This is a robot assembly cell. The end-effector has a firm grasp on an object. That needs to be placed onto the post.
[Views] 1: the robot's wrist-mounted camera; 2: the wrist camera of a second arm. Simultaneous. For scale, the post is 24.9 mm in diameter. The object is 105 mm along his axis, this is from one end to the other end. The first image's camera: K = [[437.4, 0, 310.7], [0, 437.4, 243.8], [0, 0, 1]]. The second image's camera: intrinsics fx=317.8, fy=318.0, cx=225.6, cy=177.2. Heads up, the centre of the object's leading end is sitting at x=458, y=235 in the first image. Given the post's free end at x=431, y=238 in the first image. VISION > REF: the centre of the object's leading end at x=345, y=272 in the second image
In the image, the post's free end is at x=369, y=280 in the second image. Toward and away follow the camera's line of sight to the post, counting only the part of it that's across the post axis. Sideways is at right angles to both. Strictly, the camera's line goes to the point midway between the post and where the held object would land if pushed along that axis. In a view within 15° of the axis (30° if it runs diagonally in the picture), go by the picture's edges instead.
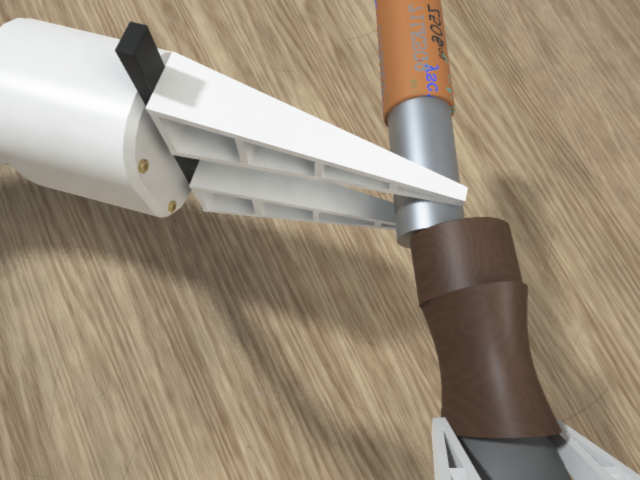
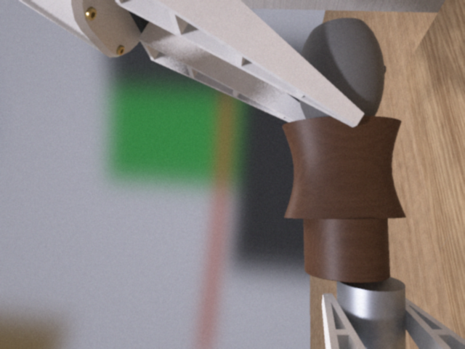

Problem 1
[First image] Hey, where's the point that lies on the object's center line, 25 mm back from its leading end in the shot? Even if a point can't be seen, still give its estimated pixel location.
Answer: x=471, y=305
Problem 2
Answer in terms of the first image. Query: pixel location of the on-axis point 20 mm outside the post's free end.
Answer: x=436, y=292
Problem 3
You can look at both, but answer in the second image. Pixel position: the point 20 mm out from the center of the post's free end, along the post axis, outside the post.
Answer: x=369, y=230
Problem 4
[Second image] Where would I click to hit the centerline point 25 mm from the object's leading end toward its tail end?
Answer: x=343, y=213
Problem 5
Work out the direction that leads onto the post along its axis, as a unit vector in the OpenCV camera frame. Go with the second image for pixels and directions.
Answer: [0.00, 1.00, -0.01]
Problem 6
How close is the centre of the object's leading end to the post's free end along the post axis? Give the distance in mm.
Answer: 1.2 mm
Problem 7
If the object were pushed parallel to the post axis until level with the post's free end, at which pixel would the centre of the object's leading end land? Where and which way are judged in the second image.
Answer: x=345, y=275
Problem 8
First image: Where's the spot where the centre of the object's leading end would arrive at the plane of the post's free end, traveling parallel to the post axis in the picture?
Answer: x=457, y=232
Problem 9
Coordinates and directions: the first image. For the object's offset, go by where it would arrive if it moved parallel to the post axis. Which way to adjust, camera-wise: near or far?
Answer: Far.
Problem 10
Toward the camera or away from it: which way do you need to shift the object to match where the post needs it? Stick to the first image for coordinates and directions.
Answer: Away
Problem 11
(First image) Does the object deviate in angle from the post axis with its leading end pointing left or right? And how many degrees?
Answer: 3 degrees left
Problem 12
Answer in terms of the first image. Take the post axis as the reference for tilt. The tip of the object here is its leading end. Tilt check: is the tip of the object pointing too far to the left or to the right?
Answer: left
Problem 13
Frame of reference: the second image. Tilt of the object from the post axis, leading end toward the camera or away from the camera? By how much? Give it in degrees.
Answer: 3 degrees toward
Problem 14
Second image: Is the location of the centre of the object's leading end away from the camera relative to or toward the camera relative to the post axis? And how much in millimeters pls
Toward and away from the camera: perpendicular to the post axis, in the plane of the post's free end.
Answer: 4.4 mm away
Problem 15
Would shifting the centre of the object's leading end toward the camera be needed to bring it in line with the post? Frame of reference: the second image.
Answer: Yes
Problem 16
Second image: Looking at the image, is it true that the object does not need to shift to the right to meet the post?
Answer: No
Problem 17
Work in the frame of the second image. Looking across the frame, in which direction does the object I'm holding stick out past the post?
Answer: To the left.
